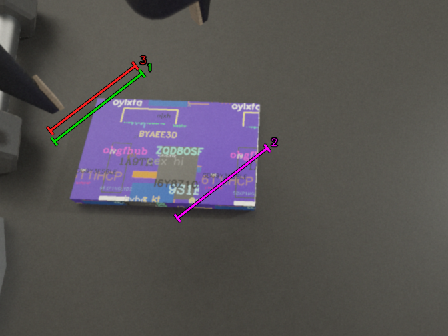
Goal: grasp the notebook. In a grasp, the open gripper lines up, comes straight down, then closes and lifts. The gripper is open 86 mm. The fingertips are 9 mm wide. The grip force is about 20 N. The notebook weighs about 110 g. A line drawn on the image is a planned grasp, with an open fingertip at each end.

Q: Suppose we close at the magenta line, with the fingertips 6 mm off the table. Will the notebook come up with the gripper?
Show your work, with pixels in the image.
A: Open fingertips: [177, 218] and [267, 148]
Way in: clear.
The fingers overlap it by 6 mm from their tips.
They meet a corner or a slope.
That's too steep for friction to hold.
Answer: No
